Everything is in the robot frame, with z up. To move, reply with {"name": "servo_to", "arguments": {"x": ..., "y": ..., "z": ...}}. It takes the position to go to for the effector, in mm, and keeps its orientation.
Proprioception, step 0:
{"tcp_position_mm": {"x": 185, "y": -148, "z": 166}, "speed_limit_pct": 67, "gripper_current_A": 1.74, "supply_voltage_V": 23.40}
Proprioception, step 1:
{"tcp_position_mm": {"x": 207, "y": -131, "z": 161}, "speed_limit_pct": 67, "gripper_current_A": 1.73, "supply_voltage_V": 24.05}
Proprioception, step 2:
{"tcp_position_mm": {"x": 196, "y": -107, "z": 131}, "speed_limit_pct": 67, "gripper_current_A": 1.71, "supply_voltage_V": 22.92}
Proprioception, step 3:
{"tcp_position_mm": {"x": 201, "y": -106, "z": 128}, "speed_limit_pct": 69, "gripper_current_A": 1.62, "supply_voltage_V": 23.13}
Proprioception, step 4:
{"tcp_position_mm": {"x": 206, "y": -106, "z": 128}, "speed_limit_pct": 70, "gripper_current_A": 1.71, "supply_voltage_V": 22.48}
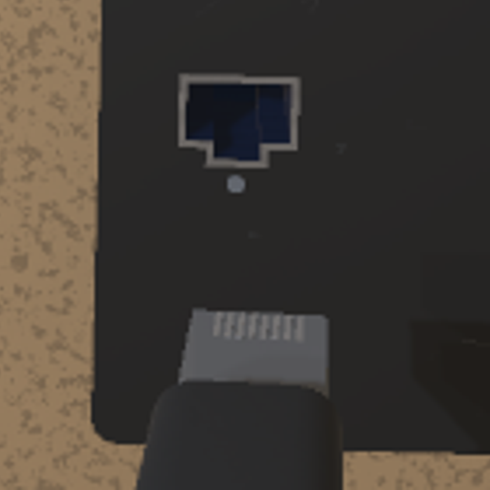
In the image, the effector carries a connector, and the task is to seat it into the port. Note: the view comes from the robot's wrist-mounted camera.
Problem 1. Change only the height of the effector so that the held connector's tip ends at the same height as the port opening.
{"name": "servo_to", "arguments": {"x": 206, "y": -106, "z": 91}}

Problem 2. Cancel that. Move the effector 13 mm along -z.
{"name": "servo_to", "arguments": {"x": 206, "y": -106, "z": 115}}

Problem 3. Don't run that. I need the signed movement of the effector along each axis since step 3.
{"x": 5, "y": 0, "z": 0}
